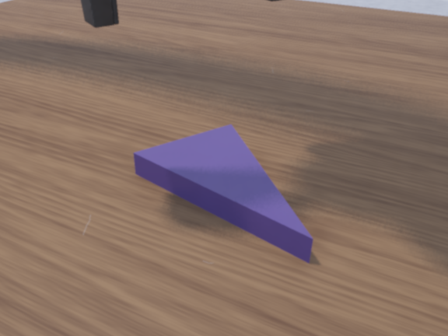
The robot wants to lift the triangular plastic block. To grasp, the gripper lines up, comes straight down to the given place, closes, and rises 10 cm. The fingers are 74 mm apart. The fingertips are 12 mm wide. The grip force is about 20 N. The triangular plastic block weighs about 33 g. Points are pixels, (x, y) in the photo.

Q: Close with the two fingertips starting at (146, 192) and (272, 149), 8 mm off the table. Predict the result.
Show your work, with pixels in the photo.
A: Way in: clear.
The fingers overlap it by 5 mm from their tips.
Width at the pads: 45 mm
Once gripped, the pads press on it about 15° from head-on.
Weight: about 33 g
Center of mass: (218, 175), 5 mm horizontally from the middle of where it's gripped
The pads can hold that.
Answer: It's held firmly, and lifts cleanly.
